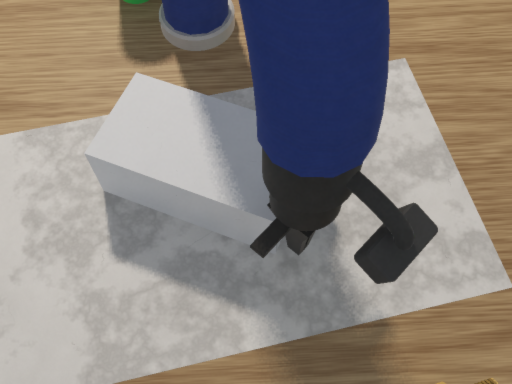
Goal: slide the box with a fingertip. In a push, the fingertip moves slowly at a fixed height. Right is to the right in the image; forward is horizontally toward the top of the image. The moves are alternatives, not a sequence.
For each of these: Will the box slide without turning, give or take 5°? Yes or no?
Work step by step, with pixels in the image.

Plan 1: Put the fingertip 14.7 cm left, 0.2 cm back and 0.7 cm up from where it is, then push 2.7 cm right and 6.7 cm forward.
Center of mass: [204, 162]
Path: [141, 245] to [174, 182]
Looking along the push, its line passes 2.3 cm left of the center of mass.
Pushing on the left turns it clockwise.
Answer: No

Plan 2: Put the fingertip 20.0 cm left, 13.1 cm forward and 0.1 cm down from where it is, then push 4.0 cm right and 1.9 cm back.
Center of mass: [204, 162]
Path: [103, 131] to [139, 146]
The line of the push goes through the center of mass.
That leaves almost no lever to turn it.
Answer: Yes

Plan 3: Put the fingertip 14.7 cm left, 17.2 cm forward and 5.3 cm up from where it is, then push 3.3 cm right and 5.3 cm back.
Center of mass: [204, 162]
Path: [149, 67] to [178, 110]
Looking along the push, its line passes 0.1 cm left of the center of mass.
The fingertip meets that side 54° from head-on, so it slides along it, and the force ends up right of the center of mass.
That turns it counterclockwise.
Answer: No

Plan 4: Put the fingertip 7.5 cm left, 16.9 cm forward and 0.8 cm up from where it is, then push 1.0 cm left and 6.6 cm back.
Center of mass: [204, 162]
Path: [222, 97] to [211, 149]
Looking along the push, its line passes 0.1 cm left of the center of mass.
That leaves almost no lever to turn it.
Answer: Yes
